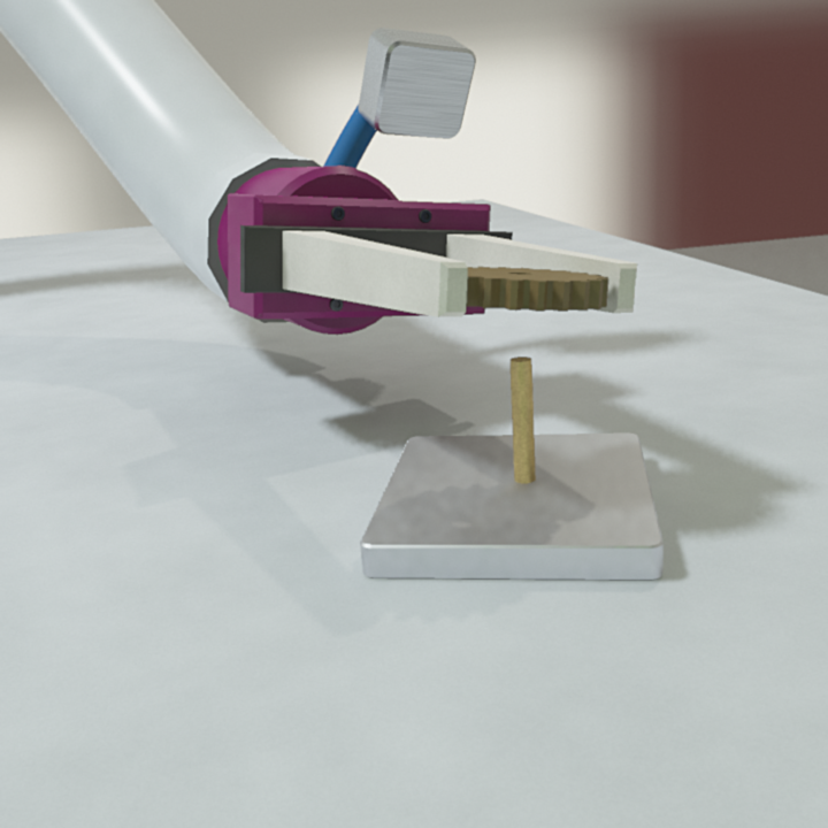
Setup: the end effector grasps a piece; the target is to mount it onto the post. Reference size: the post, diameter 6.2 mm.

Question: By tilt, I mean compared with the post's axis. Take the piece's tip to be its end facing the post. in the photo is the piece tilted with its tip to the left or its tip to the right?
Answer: left
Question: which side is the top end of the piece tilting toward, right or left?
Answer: right
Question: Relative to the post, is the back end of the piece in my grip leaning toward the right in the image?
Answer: Yes
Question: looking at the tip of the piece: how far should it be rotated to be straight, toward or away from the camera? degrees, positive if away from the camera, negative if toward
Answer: +5.1°
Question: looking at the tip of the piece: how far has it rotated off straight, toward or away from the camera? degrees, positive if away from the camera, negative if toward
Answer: -5.1°
